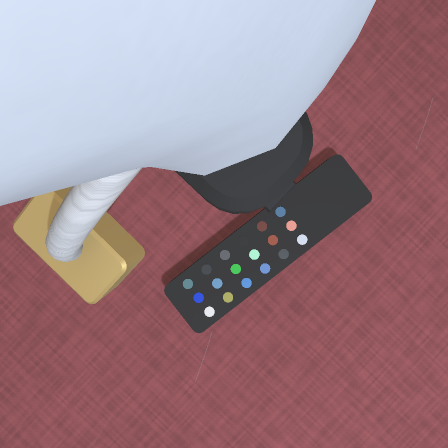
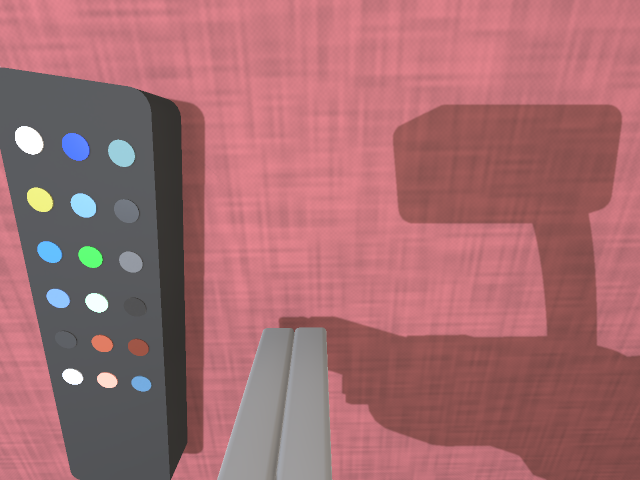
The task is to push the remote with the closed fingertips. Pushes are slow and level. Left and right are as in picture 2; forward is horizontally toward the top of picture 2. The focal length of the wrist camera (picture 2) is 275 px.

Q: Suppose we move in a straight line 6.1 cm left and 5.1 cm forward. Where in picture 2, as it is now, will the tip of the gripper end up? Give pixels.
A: (98, 217)

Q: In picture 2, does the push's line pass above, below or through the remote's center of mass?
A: Above it

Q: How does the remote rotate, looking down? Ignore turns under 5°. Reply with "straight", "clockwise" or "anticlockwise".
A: anticlockwise

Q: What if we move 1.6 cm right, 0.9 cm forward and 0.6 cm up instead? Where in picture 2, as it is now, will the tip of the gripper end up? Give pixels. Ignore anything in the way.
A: (339, 337)
